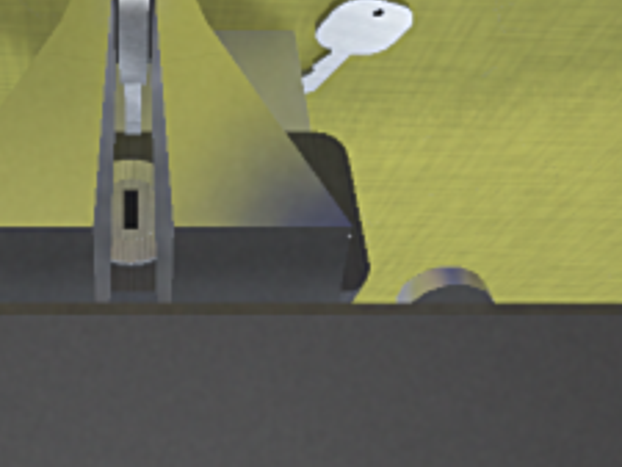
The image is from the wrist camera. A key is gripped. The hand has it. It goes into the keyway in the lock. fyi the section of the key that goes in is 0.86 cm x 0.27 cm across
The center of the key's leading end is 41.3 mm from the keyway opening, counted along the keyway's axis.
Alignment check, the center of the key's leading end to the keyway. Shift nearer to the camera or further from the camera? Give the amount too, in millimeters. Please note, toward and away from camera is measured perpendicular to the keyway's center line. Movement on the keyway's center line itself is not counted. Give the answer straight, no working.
3.3 mm further

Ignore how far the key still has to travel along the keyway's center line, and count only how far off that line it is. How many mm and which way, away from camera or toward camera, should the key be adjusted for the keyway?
3.3 mm away from the camera.

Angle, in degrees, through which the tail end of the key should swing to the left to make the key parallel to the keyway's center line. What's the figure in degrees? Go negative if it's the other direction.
0

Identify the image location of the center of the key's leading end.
(133, 127)

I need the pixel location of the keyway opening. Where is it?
(130, 208)

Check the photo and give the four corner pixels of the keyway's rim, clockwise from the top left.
(123, 189), (138, 189), (138, 228), (123, 228)

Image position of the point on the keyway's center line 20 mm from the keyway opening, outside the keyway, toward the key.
(130, 166)

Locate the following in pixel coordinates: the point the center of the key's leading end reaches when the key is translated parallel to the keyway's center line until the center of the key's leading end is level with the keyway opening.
(133, 222)
